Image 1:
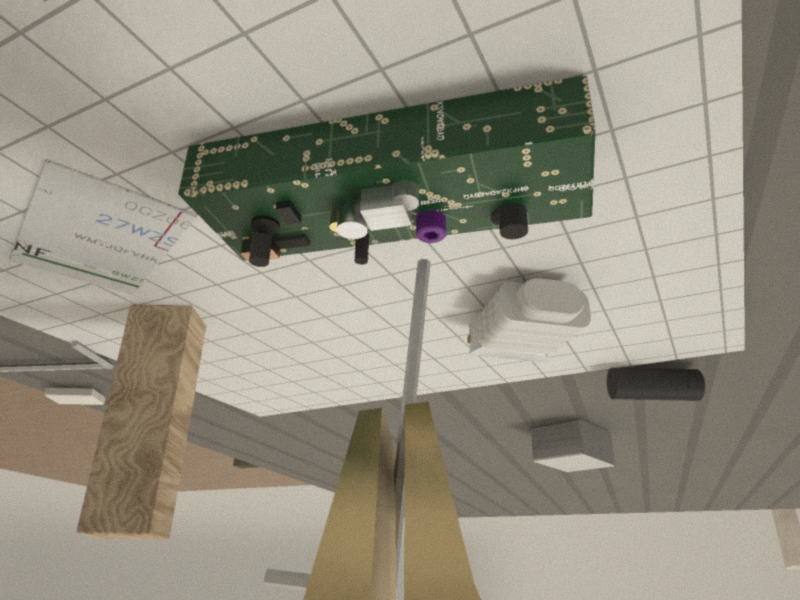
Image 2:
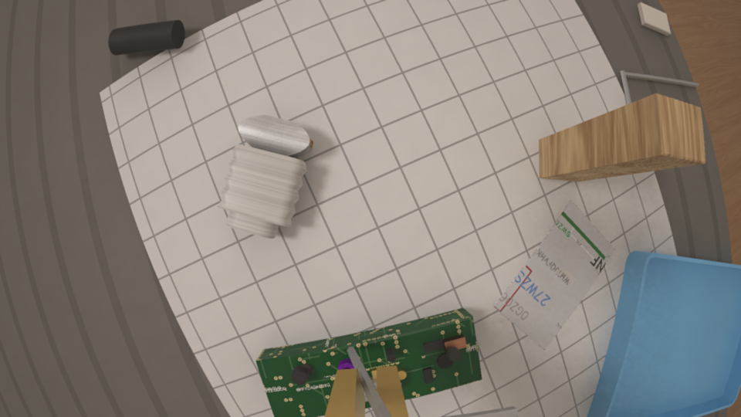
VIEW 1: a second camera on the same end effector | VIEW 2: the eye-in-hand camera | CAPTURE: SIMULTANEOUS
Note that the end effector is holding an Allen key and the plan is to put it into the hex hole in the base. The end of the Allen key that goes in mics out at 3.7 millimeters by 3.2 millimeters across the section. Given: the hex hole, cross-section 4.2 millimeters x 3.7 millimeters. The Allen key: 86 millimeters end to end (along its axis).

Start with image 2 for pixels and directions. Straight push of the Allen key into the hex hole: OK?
No. Tilt the Allen key's tail end 5.6 degrees left and 9.4 degrees to the far side, pivoting on its tip. Roll it 13.7 degrees counterclockwise, as seen from its tail end. Shift the Allen key 1.5 mm left and 10.8 mm to the far side. Then slide it straight in.
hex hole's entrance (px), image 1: (431, 236)
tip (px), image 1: (424, 260)
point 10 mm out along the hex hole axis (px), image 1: (431, 269)
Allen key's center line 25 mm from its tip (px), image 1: (414, 348)
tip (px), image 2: (351, 350)
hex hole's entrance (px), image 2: (347, 371)
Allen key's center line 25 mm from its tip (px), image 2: (357, 364)
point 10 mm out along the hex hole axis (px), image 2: (346, 381)
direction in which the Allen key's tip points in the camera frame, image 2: [-0.15, 0.17, 0.97]
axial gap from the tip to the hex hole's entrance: 1.2 mm
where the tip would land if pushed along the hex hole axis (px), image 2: (351, 349)
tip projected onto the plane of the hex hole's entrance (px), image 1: (424, 256)

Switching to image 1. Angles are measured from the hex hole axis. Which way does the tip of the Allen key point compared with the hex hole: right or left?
Right

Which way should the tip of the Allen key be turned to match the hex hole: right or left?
Left
